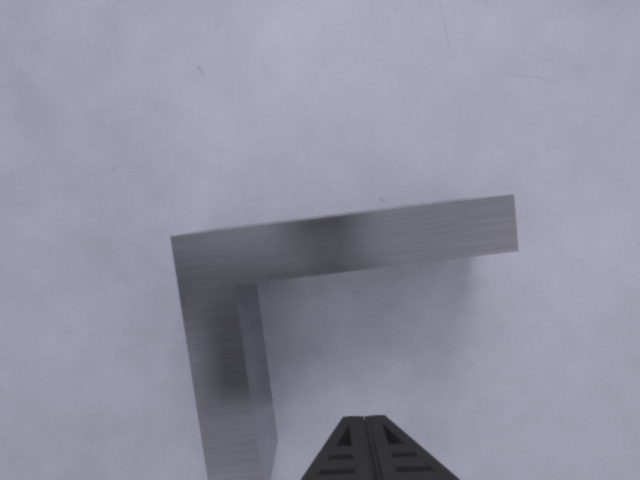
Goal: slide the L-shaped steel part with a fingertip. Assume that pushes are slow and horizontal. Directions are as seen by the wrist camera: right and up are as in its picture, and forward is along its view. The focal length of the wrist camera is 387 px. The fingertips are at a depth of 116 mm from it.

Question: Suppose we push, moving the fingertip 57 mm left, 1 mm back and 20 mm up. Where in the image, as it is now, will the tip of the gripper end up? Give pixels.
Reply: (173, 363)

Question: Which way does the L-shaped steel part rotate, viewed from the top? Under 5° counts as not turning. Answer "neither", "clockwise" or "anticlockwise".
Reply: clockwise

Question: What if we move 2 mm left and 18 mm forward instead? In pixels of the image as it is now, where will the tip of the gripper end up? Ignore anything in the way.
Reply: (351, 404)
